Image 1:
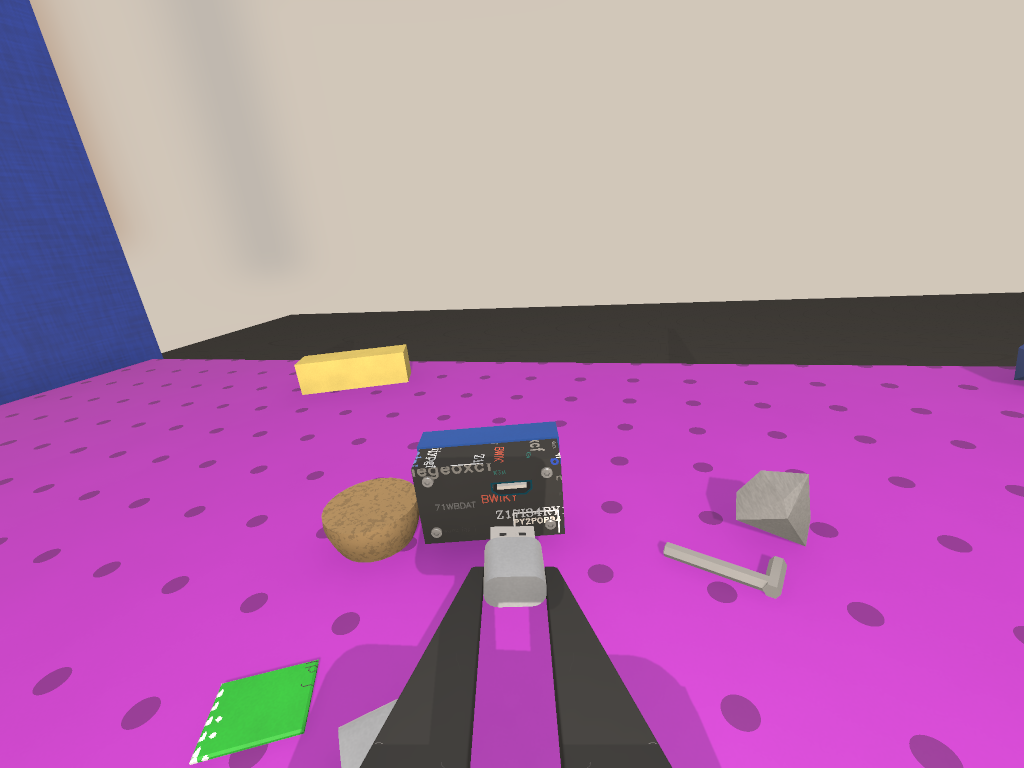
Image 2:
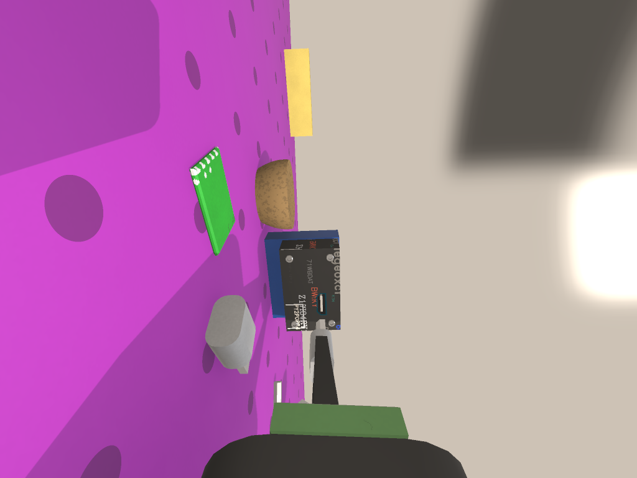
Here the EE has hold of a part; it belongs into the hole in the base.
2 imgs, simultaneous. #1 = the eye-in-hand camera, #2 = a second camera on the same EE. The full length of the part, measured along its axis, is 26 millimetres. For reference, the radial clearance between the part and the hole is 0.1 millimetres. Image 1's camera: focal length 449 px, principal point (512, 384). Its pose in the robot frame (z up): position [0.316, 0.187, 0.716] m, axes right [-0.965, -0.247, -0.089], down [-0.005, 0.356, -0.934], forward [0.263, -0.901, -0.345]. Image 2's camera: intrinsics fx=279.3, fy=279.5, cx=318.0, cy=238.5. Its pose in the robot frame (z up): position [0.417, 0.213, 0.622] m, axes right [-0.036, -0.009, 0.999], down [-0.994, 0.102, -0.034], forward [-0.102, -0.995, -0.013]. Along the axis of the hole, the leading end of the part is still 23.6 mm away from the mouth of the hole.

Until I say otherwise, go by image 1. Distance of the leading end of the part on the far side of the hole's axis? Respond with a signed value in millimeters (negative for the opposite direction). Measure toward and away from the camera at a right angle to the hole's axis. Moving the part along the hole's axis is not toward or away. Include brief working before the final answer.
Image 1: tip at (512, 531), hole at (511, 488)
Image 2: tip at (319, 329), hole at (321, 304)
Let g be the gap along the axis, d the offset away from image 1's camera, and s the offset to the right in image 1
s ≈ 0.1 mm
In image 1 it looks 13.9 mm out along the axis: 0.55 g + 0.84 d = 13.9
In image 2 it looks -1.1 mm across the axis (right is positive): -1.0 d - 0.07 s = -1.1
Solving: g = 23.6 mm, d = 1.1 mm
=> 1.1
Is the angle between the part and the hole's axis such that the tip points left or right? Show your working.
Tip at (512, 531)
20 mm back along its center line: (514, 575)
If it were straight, that would be at (512, 577)
The difference has a component of 2.2 px right
At about 3.49 px/mm, that's 2.2 / 3.49 = 0.6 mm
Its back end leans asin(0.6 / 20) = 2° that way, so its tip points left
=> left
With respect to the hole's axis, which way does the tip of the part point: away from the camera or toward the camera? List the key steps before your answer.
Tip at (512, 531)
20 mm back along its center line: (514, 575)
If it were straight, that would be at (512, 577)
The difference has a component of 1.7 px toward the camera
At about 2.76 px/mm, that's 1.7 / 2.76 = 0.6 mm
Its back end leans asin(0.6 / 20) = 2° that way, so its tip points away from the camera
=> away
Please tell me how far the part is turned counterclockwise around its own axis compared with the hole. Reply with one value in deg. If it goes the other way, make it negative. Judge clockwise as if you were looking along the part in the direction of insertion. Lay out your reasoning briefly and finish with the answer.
Across its tip, its midline runs from (490, 532) to (533, 531)
Matched to the hole, that would run from (490, 533) to (533, 529)
So it's rolled about 5° clockwise
=> -5
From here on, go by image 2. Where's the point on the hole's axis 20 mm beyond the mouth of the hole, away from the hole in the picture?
(321, 325)
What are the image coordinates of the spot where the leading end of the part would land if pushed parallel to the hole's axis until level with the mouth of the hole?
(319, 304)
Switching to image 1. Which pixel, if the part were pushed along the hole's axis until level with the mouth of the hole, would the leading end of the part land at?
(512, 490)
